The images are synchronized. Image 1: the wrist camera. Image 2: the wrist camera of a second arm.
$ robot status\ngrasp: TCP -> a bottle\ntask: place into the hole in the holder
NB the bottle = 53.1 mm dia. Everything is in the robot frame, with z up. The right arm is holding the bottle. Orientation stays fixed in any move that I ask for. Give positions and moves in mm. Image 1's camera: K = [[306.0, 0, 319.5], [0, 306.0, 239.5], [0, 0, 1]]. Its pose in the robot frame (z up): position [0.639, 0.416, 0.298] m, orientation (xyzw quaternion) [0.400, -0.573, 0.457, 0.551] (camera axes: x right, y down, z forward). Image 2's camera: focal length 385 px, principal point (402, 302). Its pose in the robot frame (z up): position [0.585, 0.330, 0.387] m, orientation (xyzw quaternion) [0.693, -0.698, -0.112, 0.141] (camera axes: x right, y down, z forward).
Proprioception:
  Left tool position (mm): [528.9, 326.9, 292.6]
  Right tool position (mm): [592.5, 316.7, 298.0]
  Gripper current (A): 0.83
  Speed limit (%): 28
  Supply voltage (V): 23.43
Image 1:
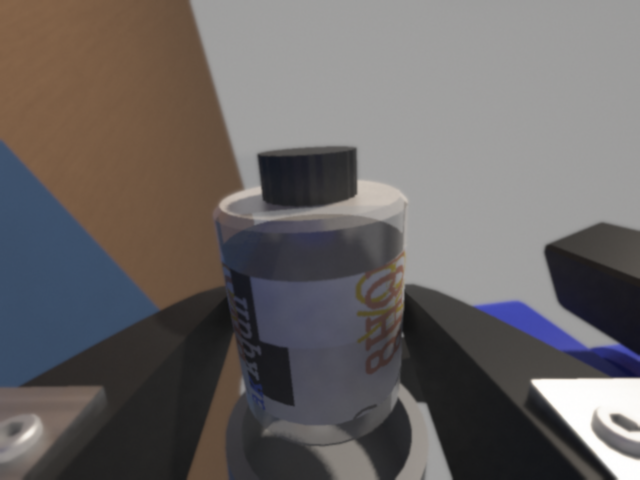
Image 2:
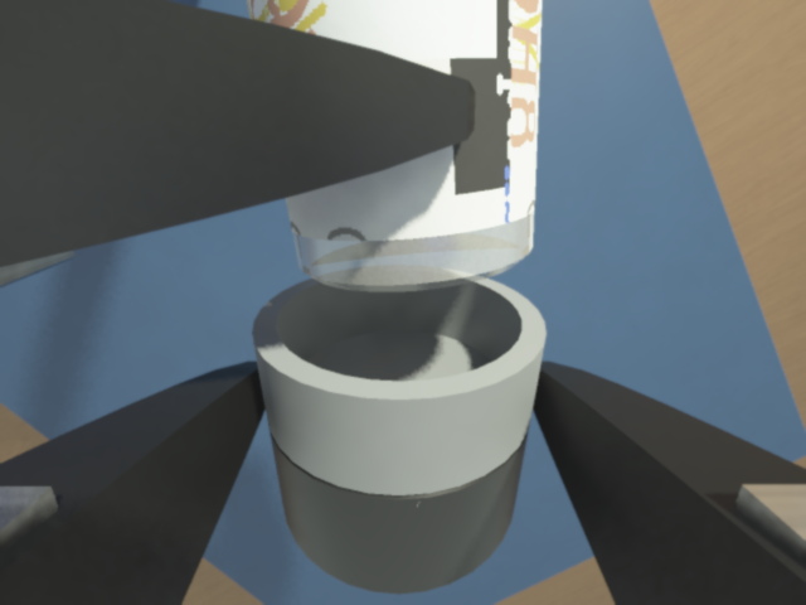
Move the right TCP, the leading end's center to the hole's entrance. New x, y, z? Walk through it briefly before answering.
Now at [592.5, 316.7, 298.0]
Move by [-13.9, 3.5, 0.1]
x: 592.5 - 13.9 = 578.6
y: 316.7 + 3.5 = 320.2
z: 298.0 + 0.1 = 298.1
Answer: [578.6, 320.2, 298.1]
